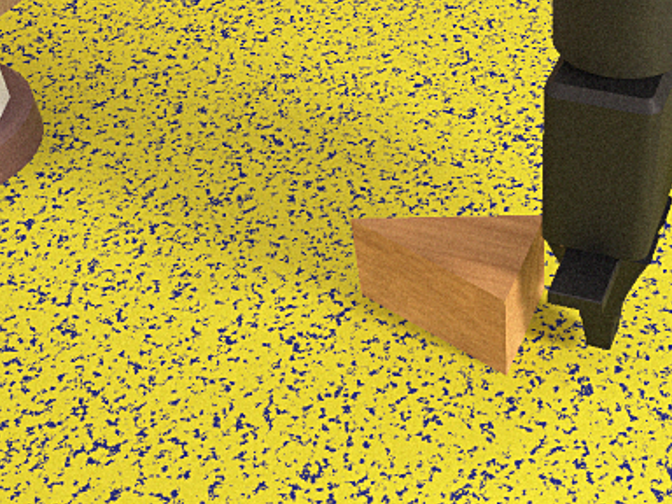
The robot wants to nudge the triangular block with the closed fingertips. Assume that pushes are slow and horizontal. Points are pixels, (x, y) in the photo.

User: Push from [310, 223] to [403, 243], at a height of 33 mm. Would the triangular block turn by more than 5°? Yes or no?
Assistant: No
